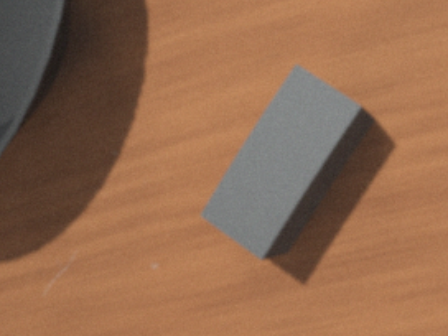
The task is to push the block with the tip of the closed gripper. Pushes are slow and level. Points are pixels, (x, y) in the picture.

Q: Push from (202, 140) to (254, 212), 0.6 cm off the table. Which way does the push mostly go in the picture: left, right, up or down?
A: down

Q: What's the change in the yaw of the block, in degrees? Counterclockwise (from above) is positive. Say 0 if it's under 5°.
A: 29
